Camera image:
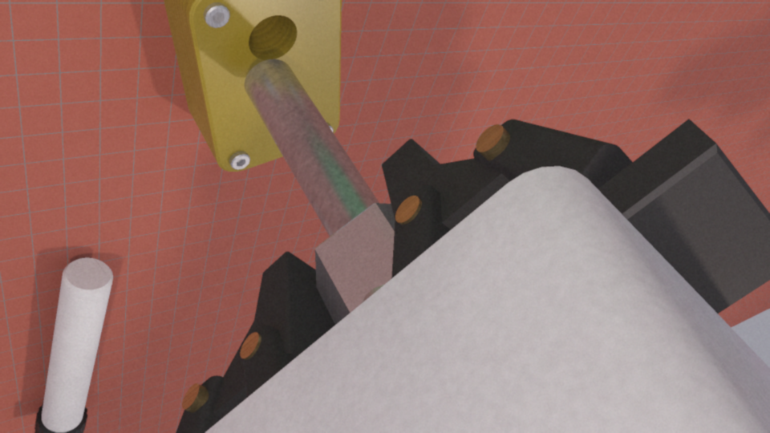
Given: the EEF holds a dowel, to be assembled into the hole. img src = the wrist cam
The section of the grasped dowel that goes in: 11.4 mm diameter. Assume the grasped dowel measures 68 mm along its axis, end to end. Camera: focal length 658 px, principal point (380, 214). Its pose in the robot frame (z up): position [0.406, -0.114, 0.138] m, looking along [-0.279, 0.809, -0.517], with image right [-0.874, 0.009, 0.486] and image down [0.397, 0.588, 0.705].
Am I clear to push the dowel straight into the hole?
No. Shift the dowel 6 mm to the right and 4 mm nearer to the camera. Then push it straight in.
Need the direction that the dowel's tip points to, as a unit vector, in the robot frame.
[-0.03, 0.02, -1.00]
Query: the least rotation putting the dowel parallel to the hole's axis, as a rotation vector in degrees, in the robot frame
[-1, -2, 0]
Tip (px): (268, 80)
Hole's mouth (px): (273, 38)
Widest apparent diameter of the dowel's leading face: 51 px
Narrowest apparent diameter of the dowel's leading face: 38 px
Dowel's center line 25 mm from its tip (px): (313, 153)
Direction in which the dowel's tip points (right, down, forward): [-0.46, -0.71, 0.54]
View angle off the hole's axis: 41°
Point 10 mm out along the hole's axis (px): (291, 64)
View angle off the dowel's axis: 43°
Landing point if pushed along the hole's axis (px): (258, 64)
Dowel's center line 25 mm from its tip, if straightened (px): (317, 153)
